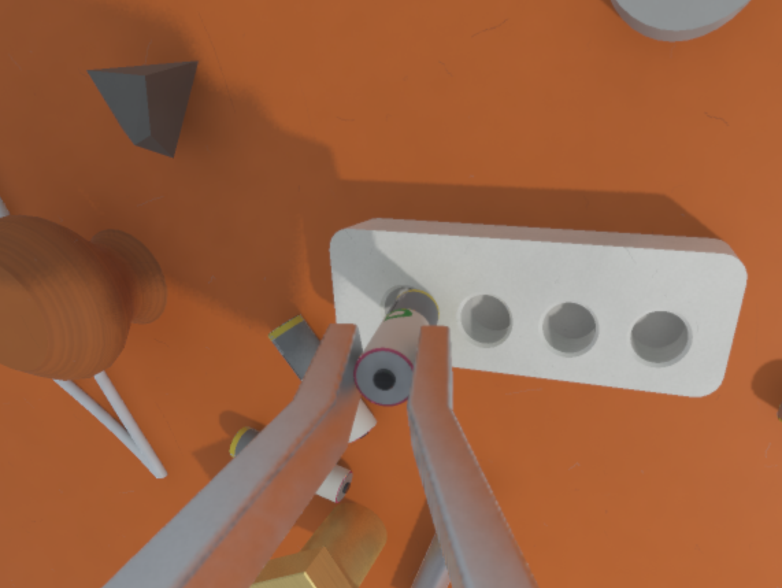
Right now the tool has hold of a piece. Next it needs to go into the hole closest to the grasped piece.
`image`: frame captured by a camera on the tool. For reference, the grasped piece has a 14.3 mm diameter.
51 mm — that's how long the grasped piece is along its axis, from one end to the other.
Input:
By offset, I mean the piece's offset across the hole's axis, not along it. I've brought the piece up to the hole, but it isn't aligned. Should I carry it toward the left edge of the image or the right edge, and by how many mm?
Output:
The left edge, 4 mm
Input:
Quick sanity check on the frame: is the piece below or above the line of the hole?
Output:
Above
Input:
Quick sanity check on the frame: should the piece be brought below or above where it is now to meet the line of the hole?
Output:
Below
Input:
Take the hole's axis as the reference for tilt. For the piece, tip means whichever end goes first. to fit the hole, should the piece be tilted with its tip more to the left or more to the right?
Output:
right
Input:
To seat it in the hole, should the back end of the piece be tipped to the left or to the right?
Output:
left
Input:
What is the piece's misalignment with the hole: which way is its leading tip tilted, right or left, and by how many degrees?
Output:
Left, 12.7 degrees
